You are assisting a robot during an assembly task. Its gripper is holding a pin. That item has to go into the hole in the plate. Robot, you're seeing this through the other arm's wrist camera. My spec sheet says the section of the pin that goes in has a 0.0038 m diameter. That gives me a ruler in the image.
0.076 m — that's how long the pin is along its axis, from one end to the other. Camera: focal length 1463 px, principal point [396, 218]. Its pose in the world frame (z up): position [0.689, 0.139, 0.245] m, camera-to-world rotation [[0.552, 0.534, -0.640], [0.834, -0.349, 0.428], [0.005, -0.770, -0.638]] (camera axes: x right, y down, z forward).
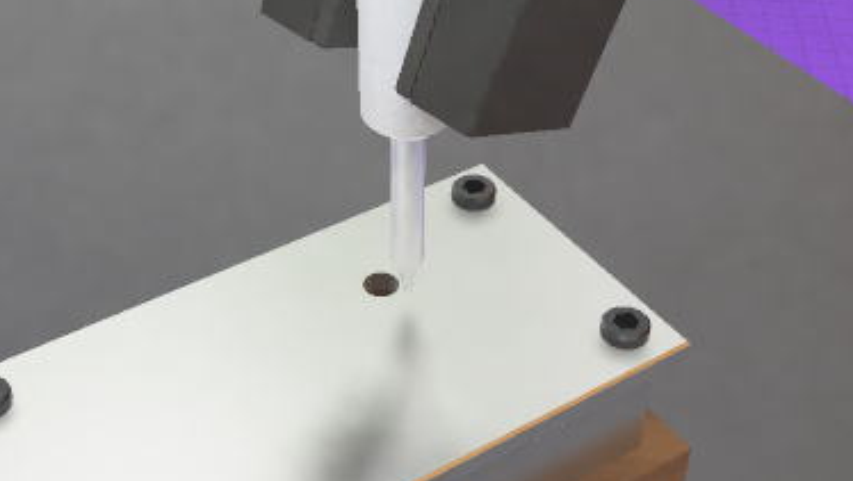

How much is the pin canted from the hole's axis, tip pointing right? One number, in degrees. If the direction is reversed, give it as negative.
0.6

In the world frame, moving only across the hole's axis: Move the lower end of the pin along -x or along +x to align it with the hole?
-x

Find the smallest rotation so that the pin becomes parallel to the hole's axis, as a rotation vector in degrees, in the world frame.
[-2, -2, 0]

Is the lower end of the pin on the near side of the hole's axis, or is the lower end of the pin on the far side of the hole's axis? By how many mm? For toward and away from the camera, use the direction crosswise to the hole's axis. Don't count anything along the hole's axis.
Near side, 3.0 mm

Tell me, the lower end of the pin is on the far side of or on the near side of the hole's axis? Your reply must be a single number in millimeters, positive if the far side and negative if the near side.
-3.0

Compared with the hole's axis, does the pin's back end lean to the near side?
Yes

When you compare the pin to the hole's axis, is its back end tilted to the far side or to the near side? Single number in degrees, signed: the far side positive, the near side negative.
-3.0
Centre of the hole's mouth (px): [381, 284]
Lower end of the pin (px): [407, 291]
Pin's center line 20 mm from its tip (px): [407, 162]
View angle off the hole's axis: 47.8°
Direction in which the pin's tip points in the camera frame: [0.01, 0.74, 0.68]
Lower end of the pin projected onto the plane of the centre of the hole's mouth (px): [407, 301]
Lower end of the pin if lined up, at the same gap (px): [381, 273]
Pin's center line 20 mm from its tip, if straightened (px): [409, 156]
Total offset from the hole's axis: 4.4 mm
